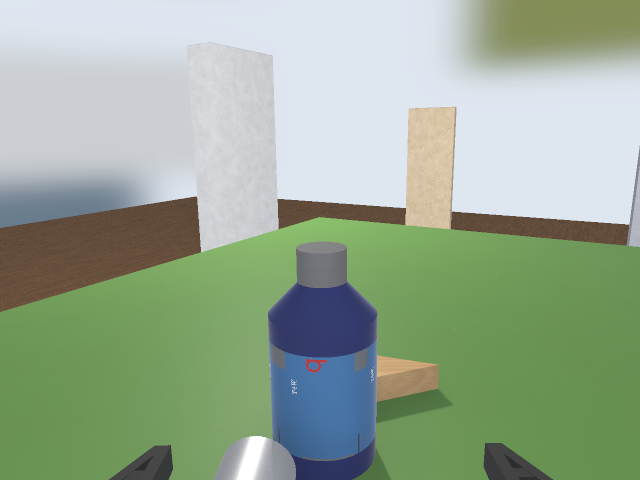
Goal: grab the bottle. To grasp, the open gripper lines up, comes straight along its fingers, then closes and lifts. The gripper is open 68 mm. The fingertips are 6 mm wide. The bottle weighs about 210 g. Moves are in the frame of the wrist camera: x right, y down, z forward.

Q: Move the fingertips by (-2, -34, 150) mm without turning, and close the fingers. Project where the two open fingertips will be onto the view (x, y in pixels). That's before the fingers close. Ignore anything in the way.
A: (255, 264) and (383, 263)

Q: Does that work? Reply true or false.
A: false

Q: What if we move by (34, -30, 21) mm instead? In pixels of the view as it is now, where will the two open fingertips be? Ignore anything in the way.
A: (325, 304) and (585, 301)

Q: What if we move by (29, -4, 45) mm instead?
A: (310, 378) and (528, 376)
